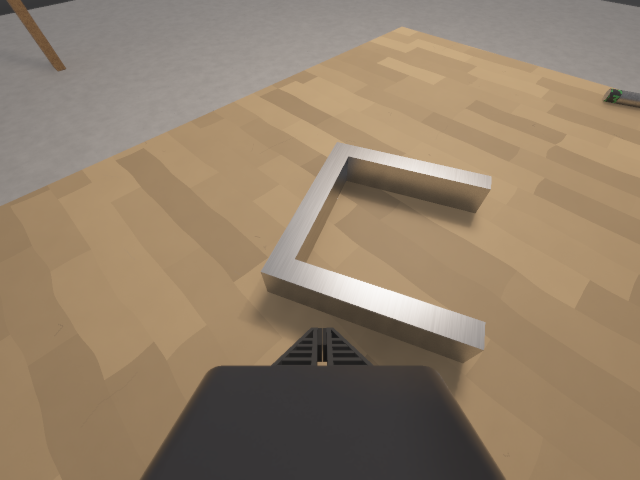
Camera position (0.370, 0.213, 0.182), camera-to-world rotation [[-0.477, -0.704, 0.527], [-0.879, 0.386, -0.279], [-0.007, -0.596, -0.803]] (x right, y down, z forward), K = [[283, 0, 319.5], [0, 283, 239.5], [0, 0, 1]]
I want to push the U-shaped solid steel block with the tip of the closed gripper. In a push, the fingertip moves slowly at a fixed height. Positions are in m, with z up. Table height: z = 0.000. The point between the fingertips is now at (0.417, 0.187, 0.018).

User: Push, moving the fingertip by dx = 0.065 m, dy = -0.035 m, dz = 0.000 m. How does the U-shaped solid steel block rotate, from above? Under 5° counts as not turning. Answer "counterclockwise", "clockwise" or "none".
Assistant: clockwise

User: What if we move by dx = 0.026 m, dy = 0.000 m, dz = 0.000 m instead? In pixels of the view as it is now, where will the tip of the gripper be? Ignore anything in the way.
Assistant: (302, 299)

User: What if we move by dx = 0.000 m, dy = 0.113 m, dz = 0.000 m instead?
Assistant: (108, 453)

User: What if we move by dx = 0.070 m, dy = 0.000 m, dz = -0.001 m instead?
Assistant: (274, 249)

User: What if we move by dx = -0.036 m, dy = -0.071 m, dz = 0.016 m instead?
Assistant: (471, 322)

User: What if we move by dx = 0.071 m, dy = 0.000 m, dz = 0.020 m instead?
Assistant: (269, 229)

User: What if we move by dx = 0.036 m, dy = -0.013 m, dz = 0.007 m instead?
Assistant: (312, 273)

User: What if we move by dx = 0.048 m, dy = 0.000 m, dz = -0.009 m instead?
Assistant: (288, 278)
